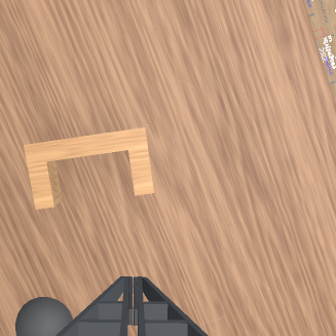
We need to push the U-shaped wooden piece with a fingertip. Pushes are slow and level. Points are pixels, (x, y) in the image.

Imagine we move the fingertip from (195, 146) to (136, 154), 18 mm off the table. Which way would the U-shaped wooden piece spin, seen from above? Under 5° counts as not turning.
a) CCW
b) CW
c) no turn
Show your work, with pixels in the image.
In the image, it goes mostly left.
The center of mass is at (90, 159).
The push's line passes through the center of mass.
Pushing left, through the center of mass, slides it with almost no turn.
Answer: c
